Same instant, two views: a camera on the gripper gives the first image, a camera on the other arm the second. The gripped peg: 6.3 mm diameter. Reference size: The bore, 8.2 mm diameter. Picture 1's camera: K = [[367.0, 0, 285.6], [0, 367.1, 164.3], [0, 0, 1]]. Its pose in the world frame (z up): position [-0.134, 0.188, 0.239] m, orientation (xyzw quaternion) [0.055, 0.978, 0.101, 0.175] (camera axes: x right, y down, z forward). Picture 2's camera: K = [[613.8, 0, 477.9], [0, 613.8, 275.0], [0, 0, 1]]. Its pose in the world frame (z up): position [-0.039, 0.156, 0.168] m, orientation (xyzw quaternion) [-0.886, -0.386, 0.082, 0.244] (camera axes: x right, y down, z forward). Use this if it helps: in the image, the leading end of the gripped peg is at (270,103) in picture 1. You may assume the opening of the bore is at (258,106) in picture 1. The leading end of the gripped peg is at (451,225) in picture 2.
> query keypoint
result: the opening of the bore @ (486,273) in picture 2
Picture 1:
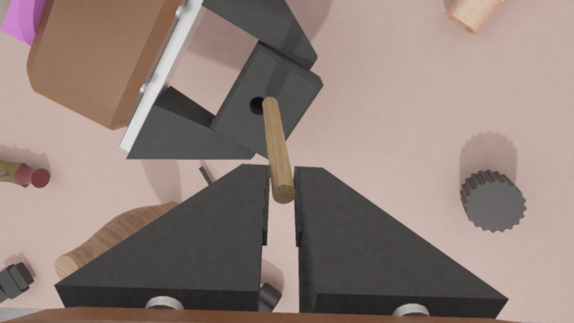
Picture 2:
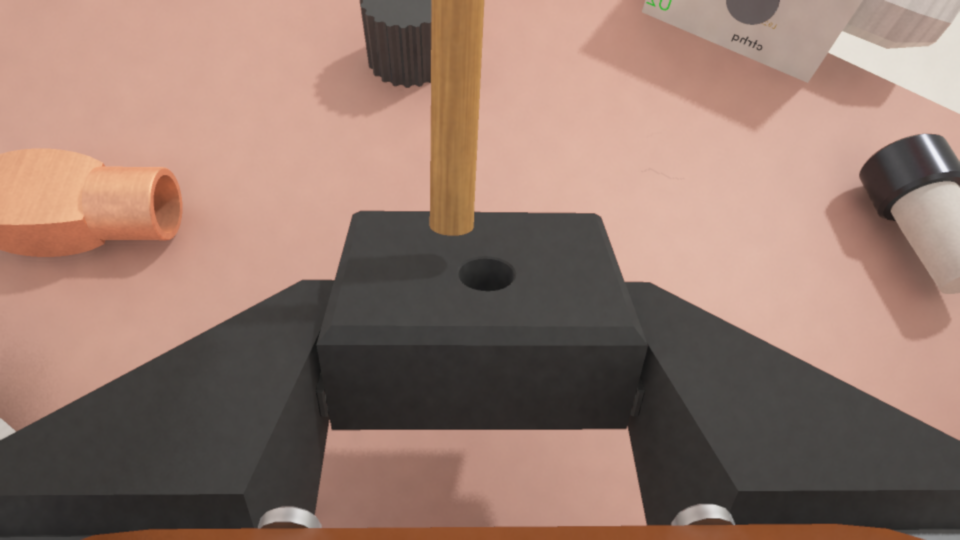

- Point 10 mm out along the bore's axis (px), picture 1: (257,113)
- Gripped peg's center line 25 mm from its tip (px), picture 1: (274,129)
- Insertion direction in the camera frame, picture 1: [-0.02, -0.44, 0.90]
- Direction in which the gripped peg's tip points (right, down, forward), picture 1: [-0.09, -0.51, 0.86]
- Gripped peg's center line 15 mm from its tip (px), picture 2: (454,122)
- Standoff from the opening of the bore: 6.3 mm
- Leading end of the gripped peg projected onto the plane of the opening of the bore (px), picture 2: (451,261)
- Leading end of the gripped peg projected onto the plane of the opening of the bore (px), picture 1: (270,99)
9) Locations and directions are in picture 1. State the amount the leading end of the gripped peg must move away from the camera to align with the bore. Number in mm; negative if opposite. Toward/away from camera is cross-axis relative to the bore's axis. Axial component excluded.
3.5
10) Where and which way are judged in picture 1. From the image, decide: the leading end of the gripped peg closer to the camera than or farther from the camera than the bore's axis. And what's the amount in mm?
3.5 mm closer
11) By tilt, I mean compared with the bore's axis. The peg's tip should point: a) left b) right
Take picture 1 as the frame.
b
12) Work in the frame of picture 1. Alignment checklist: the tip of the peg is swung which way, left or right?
left
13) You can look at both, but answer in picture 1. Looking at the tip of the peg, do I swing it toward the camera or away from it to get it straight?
Away
